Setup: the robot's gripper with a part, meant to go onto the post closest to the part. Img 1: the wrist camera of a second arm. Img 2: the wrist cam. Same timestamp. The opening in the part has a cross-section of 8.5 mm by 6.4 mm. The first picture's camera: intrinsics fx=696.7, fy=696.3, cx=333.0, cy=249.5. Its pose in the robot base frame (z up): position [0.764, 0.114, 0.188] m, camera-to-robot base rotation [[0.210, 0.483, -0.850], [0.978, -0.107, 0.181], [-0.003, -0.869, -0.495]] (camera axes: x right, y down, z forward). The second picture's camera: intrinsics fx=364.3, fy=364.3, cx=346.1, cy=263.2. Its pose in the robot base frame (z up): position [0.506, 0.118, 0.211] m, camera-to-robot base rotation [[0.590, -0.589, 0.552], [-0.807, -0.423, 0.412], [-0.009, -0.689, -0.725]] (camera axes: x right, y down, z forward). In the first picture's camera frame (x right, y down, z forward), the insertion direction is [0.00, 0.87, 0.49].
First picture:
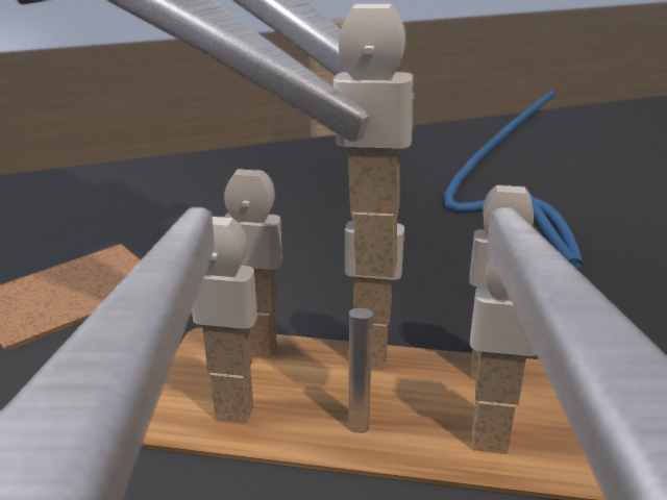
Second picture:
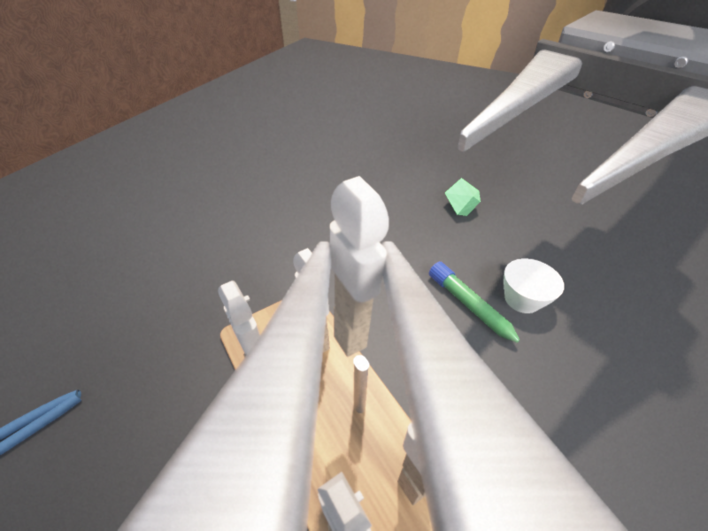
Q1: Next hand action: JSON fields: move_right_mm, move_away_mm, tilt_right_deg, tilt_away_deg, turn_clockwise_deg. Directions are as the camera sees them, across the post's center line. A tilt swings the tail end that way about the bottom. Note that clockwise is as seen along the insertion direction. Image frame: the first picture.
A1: {"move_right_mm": -4.7, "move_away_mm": -3.0, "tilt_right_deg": 2, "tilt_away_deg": 1, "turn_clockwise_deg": -2}
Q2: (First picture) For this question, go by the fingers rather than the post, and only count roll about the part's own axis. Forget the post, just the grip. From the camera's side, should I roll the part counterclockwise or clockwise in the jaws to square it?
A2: clockwise
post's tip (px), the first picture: (360, 313)
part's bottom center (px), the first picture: (376, 268)
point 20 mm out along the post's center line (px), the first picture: (361, 261)
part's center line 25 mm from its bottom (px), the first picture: (375, 199)
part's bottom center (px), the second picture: (349, 341)
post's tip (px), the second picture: (361, 362)
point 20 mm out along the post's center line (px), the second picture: (362, 340)
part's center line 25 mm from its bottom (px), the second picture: (352, 308)
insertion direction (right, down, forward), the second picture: [0.01, 0.69, 0.73]
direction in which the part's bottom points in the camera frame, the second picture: [-0.03, 0.67, 0.74]
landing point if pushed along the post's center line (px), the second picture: (350, 359)
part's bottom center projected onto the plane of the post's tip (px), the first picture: (375, 308)
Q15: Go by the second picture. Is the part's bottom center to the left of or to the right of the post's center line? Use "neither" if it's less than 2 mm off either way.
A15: left
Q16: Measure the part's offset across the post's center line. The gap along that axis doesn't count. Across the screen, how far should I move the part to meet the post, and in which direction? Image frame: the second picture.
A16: 5.4 mm to the right
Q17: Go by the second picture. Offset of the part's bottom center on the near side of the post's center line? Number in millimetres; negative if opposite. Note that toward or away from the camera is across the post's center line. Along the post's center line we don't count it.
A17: -1.6
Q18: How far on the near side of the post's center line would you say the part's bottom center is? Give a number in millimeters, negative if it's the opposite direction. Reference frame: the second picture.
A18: -1.6
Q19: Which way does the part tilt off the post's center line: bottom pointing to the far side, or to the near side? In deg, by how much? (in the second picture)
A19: 1° to the far side
